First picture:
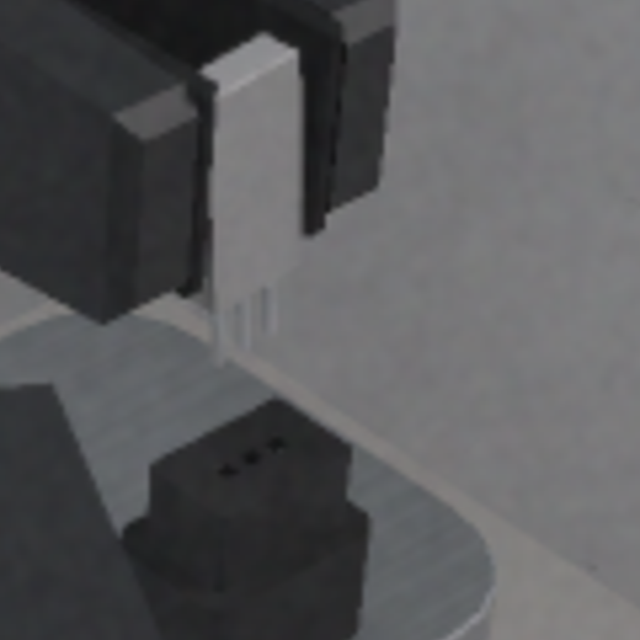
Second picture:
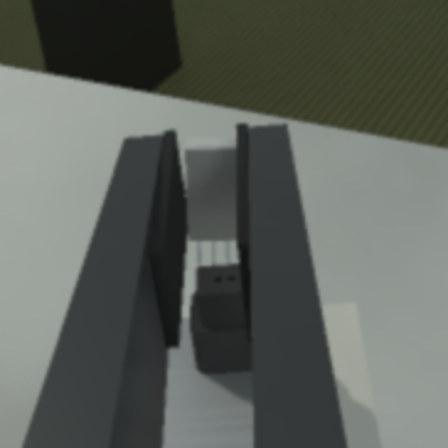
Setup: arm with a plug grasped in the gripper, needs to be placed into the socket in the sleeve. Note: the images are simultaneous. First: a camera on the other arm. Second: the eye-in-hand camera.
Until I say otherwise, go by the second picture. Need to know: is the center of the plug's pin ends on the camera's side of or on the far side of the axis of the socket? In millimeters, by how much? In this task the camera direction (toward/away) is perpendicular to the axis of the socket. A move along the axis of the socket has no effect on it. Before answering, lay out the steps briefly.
The second picture: tip at (213, 263), socket at (231, 277)
The first picture: tip at (244, 347), socket at (251, 456)
Let g be the gap along the axis, d the offset away from the second picture's camera, and s the offset to the right in the second picture
s ≈ -2.8 mm
In the second picture it looks 2.9 mm out along the axis: 0.77 g + 0.63 d + 0.01 s = 2.9
In the first picture it looks 8.2 mm out along the axis: 0.78 g - 0.38 d - 0.5 s = 8.2
Solving: g = 6.9 mm, d = -3.8 mm
So: Camera's side, 3.8 mm
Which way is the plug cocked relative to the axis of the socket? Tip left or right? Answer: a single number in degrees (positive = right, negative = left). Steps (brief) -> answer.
Tip at (213, 263)
20 mm back along its center line: (212, 170)
If it were straight, that would be at (200, 169)
The difference has a component of 11.3 px right
At about 5.99 px/mm, that's 11.3 / 5.99 = 1.9 mm
Its top leans asin(1.9 / 20) = 5° that way, so its tip points left
So: -5
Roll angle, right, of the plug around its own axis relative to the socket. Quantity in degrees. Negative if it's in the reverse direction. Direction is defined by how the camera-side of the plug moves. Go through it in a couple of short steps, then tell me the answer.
Across its tip, its midline runs from (197, 263) to (230, 263)
Matched to the socket, that would run from (197, 263) to (230, 263)
So it's rolled about 0°
So: 0
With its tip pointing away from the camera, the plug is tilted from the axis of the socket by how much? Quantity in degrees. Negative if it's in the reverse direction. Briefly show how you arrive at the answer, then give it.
If it were straight, the plug would be seen about 52° from end-on
It's seen about 50° from end-on
Its top leans 52 - 50 = 2° towards the camera, so its tip points away from the camera
So: 2
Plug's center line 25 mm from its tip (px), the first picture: (236, 73)
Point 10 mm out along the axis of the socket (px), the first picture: (260, 351)
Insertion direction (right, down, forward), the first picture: [0.07, 0.78, 0.62]
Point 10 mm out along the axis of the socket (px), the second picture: (225, 234)
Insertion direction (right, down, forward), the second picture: [0.10, 0.86, 0.50]
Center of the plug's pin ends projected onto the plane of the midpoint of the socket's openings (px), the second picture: (217, 293)
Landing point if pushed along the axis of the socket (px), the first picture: (238, 418)
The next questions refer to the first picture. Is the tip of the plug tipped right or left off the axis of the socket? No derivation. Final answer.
Right
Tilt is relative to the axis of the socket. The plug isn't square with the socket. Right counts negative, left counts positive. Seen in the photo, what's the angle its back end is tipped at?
5°
